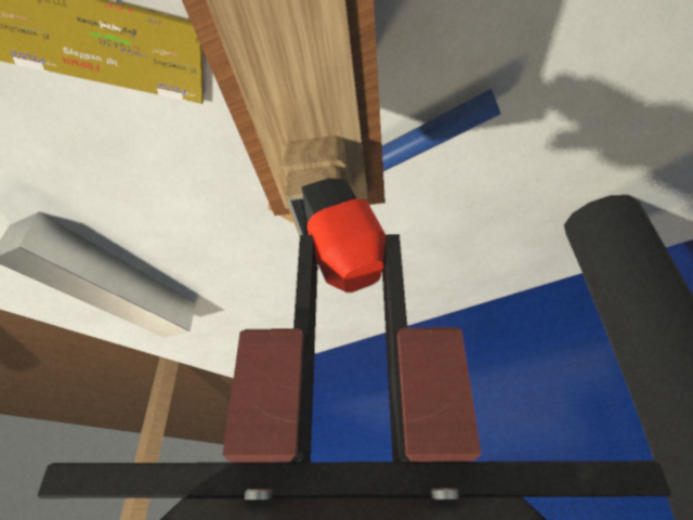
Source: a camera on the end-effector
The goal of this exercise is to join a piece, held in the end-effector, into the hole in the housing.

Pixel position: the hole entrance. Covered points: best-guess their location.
(318, 218)

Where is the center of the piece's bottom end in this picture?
(325, 201)

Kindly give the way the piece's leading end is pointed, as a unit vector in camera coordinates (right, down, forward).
[-0.38, -0.80, 0.47]

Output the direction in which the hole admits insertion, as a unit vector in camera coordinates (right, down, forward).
[-0.04, -0.83, 0.56]

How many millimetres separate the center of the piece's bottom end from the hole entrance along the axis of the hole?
2.8 mm

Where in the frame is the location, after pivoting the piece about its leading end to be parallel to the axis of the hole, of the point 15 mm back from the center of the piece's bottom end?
(326, 241)

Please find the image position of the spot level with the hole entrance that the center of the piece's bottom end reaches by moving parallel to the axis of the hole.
(325, 194)

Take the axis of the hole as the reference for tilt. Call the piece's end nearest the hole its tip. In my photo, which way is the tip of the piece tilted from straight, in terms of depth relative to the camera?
Toward the camera

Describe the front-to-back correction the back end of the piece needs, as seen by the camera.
Leaning toward the camera

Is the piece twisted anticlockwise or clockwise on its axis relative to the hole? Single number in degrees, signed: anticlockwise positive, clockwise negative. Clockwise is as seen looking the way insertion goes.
-5

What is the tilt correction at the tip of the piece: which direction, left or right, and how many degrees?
Right, 20°

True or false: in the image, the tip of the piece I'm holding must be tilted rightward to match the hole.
True

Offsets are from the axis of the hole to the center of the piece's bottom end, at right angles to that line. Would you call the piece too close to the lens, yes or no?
Yes
